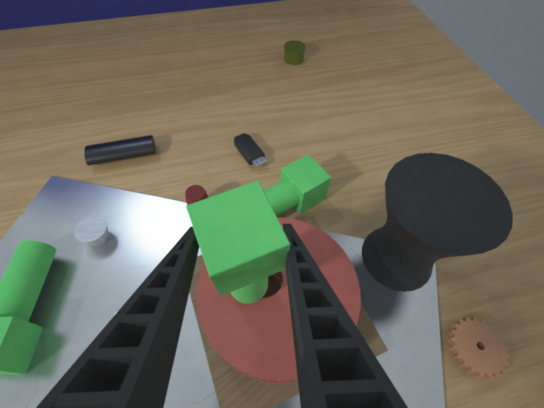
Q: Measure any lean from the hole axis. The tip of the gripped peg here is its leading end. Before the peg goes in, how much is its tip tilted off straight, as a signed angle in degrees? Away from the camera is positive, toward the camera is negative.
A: +4°
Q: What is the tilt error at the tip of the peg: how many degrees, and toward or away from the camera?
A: 4° away from the camera
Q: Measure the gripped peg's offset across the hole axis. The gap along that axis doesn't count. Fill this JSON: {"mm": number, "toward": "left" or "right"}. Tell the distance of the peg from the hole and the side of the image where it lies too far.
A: {"mm": 11, "toward": "left"}
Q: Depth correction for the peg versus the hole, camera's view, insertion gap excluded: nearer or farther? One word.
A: farther
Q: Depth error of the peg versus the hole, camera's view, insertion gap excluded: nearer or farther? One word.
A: nearer
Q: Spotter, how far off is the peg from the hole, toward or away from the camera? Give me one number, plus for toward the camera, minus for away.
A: +4 mm
